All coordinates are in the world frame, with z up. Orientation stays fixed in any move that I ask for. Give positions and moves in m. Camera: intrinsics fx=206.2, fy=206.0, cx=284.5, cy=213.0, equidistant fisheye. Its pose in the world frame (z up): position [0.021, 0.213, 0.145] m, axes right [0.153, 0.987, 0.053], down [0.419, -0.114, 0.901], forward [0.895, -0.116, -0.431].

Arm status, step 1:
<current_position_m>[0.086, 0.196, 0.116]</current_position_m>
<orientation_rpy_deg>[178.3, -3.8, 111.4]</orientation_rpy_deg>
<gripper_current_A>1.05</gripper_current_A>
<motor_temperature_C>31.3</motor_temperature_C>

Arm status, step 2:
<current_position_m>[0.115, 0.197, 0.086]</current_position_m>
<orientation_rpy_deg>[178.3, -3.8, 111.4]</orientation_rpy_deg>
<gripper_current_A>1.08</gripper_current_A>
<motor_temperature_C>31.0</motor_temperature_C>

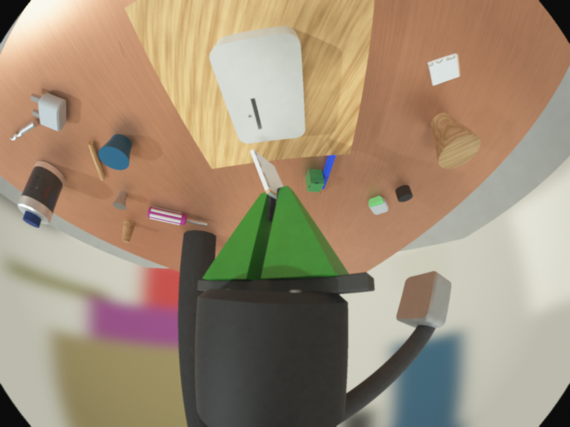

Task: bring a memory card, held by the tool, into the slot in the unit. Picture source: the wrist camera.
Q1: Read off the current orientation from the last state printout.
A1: [178.3, -3.8, 111.4]
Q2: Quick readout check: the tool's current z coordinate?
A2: 0.086
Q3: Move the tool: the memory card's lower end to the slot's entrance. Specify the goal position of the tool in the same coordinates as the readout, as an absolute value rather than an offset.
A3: [0.093, 0.198, 0.069]
